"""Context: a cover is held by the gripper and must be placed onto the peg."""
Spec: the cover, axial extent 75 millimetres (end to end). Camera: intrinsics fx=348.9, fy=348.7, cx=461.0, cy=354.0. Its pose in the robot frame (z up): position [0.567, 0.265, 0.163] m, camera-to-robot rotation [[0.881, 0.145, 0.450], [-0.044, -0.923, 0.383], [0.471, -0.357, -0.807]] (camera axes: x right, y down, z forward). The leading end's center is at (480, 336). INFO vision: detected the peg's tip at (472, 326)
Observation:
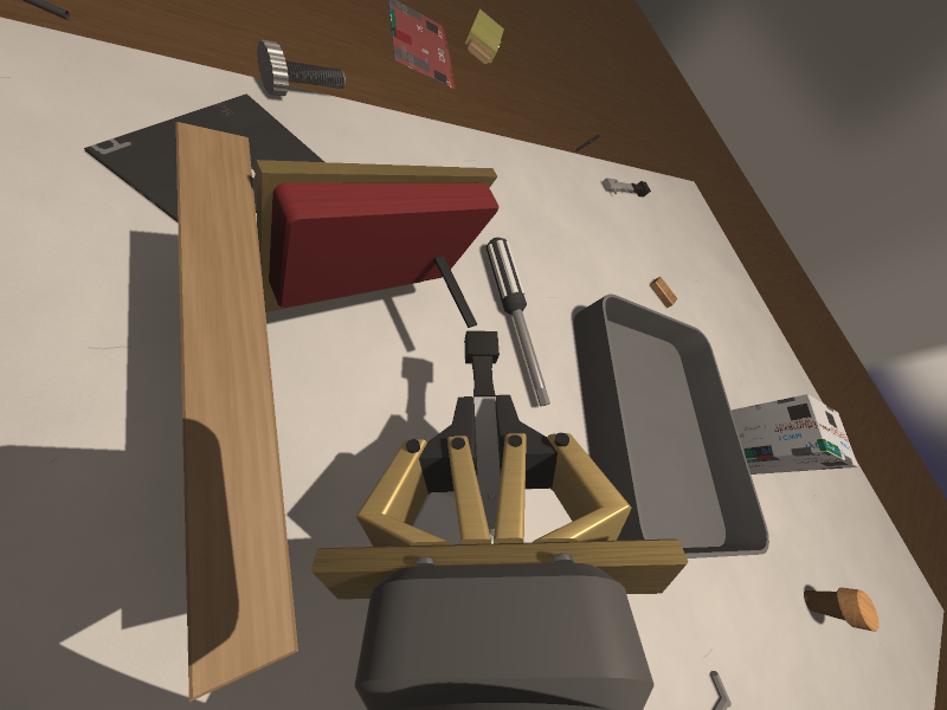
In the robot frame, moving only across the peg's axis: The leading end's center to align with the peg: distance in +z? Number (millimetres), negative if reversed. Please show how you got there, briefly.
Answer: Move right ≈ -1.0 mm, along [0.69, 0.34, 0.63]
Move away from the camera ≈ -1.0 mm, along [0.57, 0.28, -0.77]
z: -1.0 × 0.63 + -1.0 × -0.77 = 0.1 mm
Answer: +0.1

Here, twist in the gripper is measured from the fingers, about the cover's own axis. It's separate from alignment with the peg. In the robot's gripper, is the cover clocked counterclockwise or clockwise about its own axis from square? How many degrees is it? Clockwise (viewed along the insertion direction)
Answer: 8° clockwise

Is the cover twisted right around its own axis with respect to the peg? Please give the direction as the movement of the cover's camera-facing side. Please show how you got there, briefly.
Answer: Across its leading end, its midline runs from (465, 336) to (495, 336)
Matched to the peg, that would run from (466, 333) to (493, 339)
So it's rolled about 23° left
Answer: No

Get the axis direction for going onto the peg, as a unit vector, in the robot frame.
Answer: [-0.44, 0.90, 0.00]

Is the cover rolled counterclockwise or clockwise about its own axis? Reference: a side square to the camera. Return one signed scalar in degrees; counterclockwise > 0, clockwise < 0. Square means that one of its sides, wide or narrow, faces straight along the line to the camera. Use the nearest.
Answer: -8

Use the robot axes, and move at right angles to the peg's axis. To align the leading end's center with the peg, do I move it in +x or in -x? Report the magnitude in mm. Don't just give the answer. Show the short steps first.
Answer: Move right ≈ -1.0 mm, along [0.69, 0.34, 0.63]
Move away from the camera ≈ -1.0 mm, along [0.57, 0.28, -0.77]
x: -1.0 × 0.69 + -1.0 × 0.57 = -1.3 mm
Answer: 1.3 mm -x

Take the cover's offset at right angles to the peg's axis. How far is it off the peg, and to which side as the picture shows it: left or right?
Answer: 1.0 mm to the right

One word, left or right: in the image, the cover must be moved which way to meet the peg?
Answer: left

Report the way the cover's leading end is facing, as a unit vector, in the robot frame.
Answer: [0.03, 1.00, -0.03]

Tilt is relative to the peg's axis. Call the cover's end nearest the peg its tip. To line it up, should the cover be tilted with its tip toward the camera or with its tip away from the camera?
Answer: Tilt it 20° with its tip toward the camera.

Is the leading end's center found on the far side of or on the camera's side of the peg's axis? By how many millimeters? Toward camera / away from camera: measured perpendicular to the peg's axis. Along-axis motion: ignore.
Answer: Unclear from this view: somewhere between 6.0 mm to the camera's side and 5.0 mm to the far side. A closer look or another angle would help.

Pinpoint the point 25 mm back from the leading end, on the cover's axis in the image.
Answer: (483, 390)

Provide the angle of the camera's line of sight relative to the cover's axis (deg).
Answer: 62

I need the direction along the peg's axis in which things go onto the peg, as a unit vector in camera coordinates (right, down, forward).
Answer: [-0.43, -0.89, 0.14]

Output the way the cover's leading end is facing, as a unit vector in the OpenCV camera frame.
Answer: [-0.03, -0.91, 0.42]

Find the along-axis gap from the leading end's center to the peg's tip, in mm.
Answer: 5.2

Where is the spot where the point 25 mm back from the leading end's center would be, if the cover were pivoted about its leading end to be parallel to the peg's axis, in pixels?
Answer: (506, 388)

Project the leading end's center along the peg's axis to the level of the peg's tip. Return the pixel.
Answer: (475, 325)

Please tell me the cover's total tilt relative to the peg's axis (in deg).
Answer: 28
